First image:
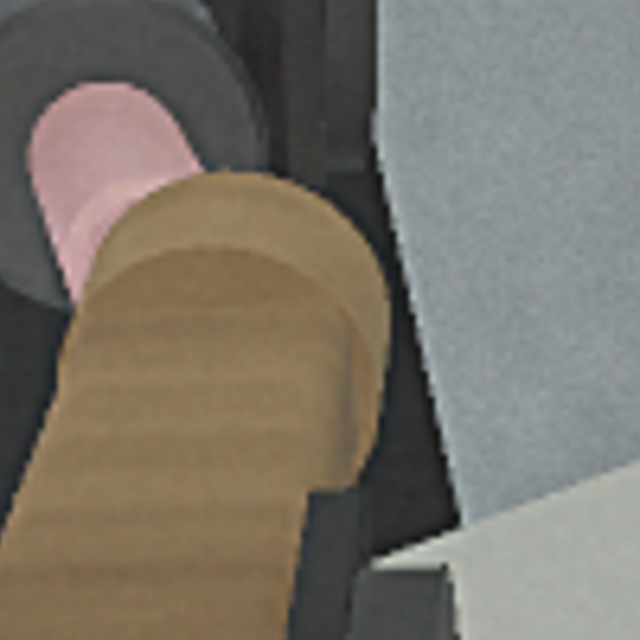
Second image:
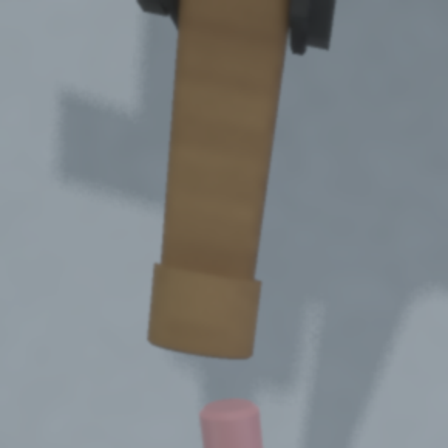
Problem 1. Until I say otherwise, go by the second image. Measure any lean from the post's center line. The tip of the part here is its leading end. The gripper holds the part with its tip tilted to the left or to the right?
The tip is tilted to the left.
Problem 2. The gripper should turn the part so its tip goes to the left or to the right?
So the tip goes to the right.
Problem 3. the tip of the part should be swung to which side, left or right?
right
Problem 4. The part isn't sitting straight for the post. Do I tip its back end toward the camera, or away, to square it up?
Toward
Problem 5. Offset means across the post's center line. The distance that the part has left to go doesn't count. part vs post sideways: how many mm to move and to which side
2 mm, right
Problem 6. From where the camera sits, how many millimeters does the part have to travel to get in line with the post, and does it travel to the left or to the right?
2 mm, to the right
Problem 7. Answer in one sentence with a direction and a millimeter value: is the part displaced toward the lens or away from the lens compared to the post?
It is displaced 1 mm away from the lens.
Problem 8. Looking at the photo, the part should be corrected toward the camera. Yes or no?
Yes
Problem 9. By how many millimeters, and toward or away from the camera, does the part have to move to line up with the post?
1 mm toward the camera.
